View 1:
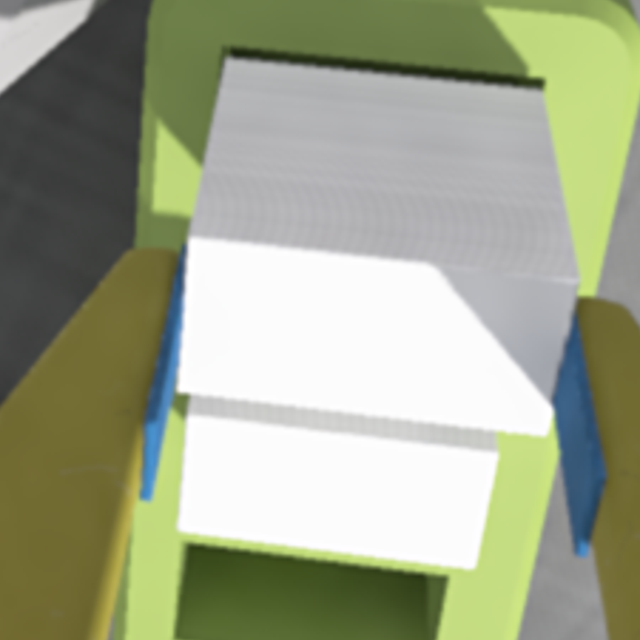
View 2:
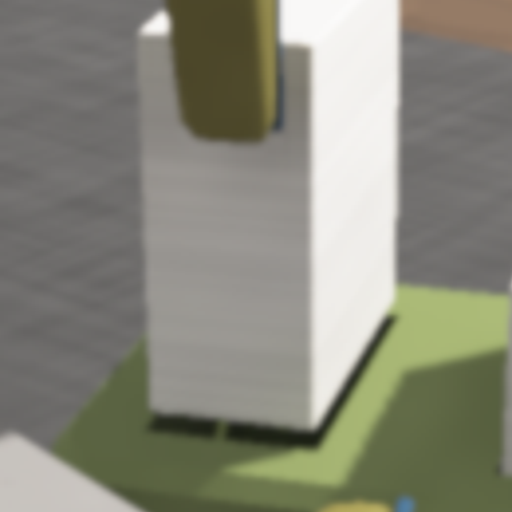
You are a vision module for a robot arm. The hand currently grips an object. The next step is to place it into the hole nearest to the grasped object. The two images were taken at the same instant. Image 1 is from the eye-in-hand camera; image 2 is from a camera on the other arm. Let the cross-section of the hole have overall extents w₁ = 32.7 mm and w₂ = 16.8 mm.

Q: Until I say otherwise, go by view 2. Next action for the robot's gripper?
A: It's lined up and straight, so push it straight in.

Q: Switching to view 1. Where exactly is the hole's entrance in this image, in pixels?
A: (372, 135)

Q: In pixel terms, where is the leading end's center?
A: (373, 142)

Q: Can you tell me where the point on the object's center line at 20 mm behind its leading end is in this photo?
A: (372, 240)

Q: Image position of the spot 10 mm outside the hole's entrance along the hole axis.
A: (372, 180)

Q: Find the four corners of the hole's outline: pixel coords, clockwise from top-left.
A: (221, 45), (546, 78), (518, 222), (210, 188)

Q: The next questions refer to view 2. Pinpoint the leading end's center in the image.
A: (278, 354)

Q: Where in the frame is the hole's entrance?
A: (278, 369)

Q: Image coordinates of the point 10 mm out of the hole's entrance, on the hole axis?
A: (277, 275)

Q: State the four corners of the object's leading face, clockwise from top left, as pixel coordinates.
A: (248, 287), (393, 301), (313, 431), (150, 412)

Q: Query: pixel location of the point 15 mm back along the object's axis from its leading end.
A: (277, 210)

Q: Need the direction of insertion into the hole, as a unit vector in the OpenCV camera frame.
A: [0.01, 0.90, 0.44]

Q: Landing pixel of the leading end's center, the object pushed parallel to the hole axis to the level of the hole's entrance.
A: (278, 369)

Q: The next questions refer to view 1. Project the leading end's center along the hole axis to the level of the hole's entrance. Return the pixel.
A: (373, 135)

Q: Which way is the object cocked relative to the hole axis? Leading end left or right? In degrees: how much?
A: 0°
